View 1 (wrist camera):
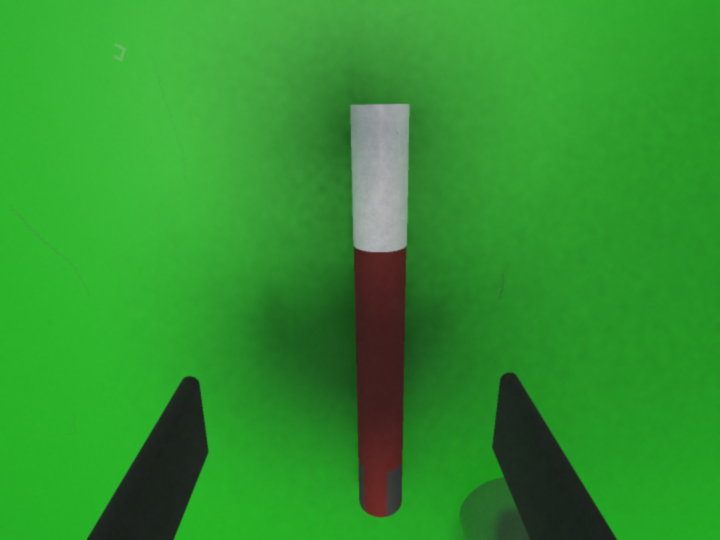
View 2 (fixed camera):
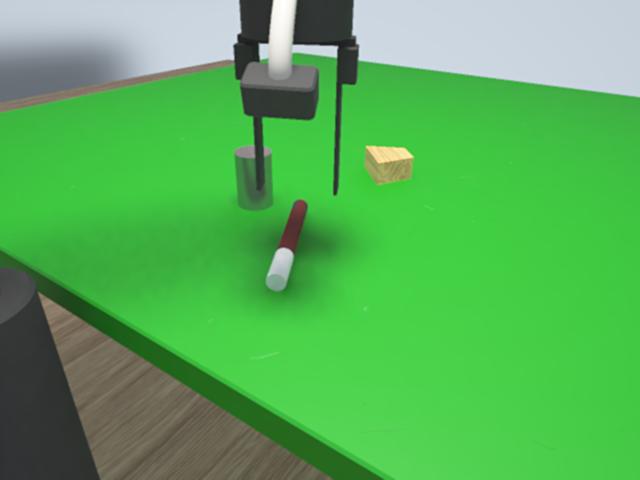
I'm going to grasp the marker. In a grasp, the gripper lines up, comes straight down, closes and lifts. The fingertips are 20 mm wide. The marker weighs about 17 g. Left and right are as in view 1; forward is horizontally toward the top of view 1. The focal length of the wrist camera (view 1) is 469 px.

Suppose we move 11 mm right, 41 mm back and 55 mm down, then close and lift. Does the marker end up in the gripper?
Yes
